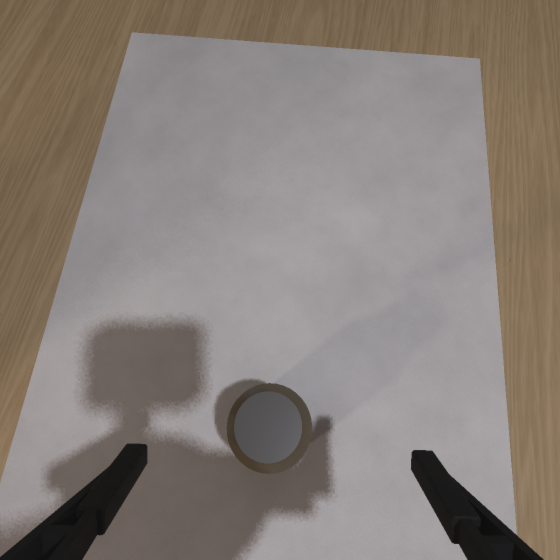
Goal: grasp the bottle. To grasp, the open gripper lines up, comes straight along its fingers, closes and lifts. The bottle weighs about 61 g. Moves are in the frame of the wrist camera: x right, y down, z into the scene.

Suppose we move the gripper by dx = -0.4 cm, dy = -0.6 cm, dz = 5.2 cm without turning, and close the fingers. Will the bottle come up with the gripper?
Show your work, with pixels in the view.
Open fingertips: (174, 395) and (366, 399)
Their height above the table: 6.3 cm
Way in: clear.
The fingers overlap it by 2.0 cm from their tips.
Width at the pads: 2.7 cm
Once gripped, the pads press on it about 10° from head-on.
Weight: about 61 g
Center of mass: (270, 427)
The pads can hold that.
Answer: Yes
